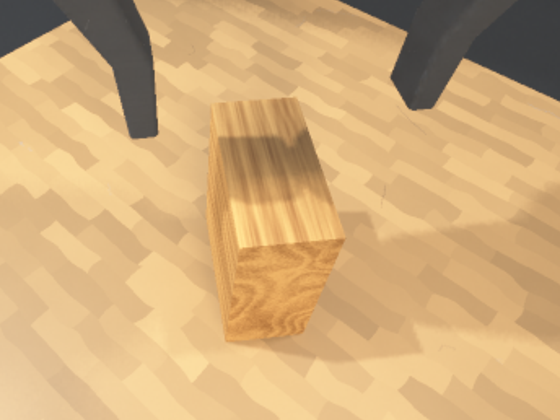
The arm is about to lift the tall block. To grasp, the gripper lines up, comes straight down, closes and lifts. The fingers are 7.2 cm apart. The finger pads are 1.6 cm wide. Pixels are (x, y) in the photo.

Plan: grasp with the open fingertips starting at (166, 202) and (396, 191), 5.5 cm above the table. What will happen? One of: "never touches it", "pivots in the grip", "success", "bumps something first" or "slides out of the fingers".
success
